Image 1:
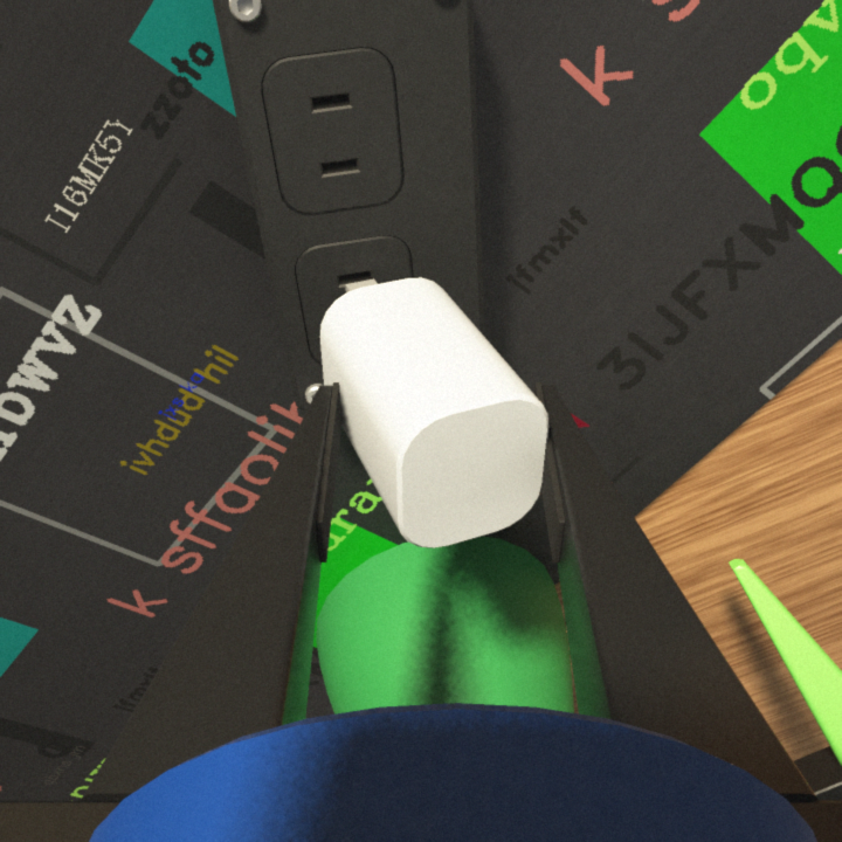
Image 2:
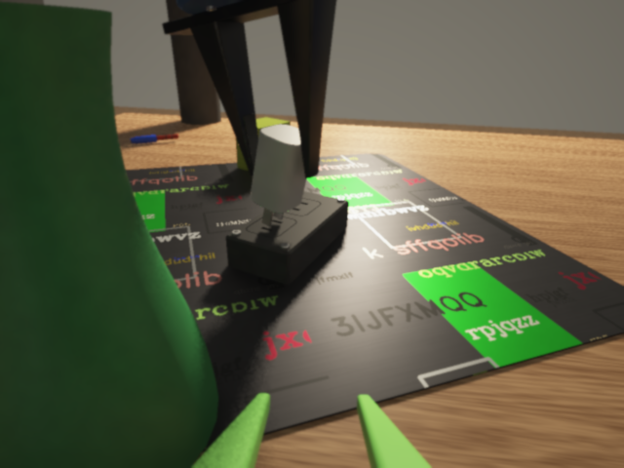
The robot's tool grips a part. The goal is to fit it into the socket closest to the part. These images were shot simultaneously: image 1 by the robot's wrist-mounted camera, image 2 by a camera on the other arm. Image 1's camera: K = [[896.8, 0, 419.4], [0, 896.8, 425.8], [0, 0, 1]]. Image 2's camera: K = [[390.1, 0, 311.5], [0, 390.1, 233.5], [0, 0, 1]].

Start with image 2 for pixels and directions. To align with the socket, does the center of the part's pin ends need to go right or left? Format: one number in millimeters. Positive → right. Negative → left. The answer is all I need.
-0.1
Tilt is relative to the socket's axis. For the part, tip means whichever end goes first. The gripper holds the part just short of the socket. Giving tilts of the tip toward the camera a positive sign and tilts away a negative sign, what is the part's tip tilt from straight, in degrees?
-7°
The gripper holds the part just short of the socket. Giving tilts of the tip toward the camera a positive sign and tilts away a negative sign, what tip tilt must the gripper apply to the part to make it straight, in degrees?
+7°
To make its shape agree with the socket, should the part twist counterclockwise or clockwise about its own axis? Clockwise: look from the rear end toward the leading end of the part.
Counterclockwise
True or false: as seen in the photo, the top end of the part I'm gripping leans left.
False
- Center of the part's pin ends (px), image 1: (360, 310)
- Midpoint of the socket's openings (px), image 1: (359, 304)
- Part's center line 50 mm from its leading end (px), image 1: (453, 445)
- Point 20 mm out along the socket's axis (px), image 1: (370, 355)
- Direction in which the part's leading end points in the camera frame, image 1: [-0.37, -0.56, 0.74]
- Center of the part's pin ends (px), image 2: (272, 221)
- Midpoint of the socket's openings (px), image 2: (271, 225)
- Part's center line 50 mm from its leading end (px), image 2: (285, 149)
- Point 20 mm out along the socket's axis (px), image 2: (271, 196)
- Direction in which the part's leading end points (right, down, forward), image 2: [-0.21, 0.83, 0.52]
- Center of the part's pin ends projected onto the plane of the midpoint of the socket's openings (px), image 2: (272, 225)
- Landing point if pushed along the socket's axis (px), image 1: (359, 303)
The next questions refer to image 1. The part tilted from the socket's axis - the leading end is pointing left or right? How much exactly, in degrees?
Left, 12°
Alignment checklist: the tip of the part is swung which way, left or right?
left
